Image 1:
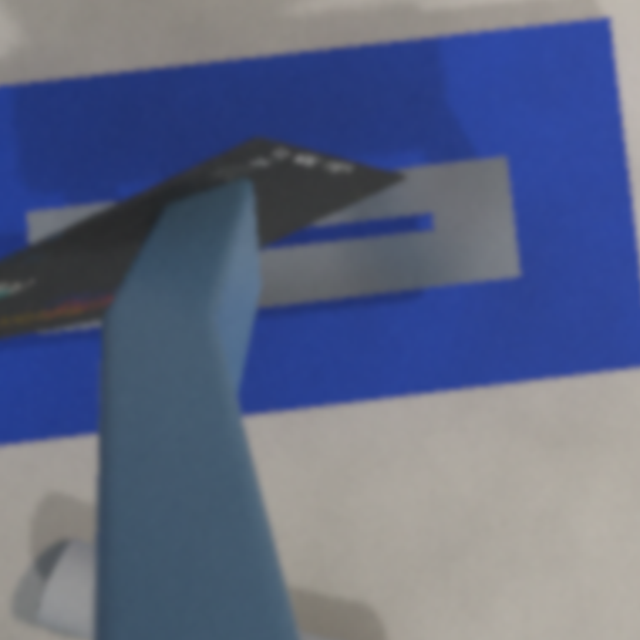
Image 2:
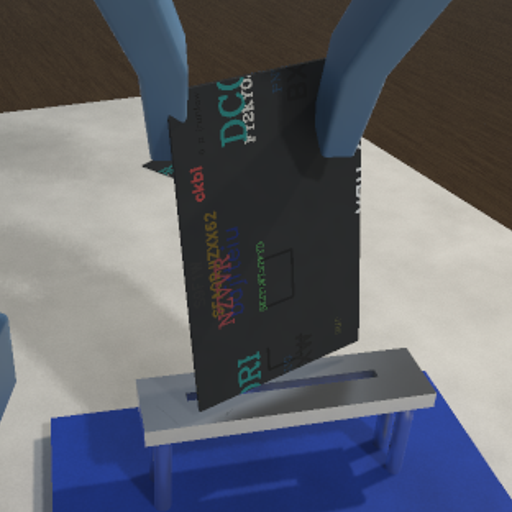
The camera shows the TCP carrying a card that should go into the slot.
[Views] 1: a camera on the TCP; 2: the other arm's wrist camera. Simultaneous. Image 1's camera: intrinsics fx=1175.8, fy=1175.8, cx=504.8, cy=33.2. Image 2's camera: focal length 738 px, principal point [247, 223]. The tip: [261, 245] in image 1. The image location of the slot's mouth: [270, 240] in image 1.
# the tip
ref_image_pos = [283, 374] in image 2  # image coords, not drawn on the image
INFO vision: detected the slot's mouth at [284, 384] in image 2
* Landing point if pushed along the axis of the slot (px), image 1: [265, 243]
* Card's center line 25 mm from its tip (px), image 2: [280, 297]
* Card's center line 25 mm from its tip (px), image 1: [212, 248]
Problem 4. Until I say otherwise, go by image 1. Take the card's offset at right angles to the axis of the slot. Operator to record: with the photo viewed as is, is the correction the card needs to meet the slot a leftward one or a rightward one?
Rightward
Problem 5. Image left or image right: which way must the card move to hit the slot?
Image right
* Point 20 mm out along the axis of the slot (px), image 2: [290, 328]
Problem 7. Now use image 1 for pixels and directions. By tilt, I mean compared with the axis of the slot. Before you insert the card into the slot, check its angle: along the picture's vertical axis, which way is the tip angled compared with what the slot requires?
Down
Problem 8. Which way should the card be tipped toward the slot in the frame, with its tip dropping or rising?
rising
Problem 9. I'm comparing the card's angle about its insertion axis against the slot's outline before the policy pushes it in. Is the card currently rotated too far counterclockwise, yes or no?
Yes.
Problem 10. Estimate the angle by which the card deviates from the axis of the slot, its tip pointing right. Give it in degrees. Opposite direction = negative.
6
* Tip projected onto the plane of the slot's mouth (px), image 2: [282, 386]
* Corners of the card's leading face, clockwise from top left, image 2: [203, 409], [353, 341], [355, 342], [204, 410]
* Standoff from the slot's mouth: 4.5 mm
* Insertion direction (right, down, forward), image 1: [-0.02, 0.08, 1.00]
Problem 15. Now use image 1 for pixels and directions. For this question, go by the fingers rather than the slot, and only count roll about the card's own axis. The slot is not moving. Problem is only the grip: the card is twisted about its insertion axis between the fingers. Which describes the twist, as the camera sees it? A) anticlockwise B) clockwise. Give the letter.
A
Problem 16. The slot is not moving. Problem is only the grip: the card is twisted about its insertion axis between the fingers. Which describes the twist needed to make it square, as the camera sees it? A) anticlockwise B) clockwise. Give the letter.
B
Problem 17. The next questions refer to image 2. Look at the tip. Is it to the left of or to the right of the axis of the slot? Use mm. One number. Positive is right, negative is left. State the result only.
-0.6
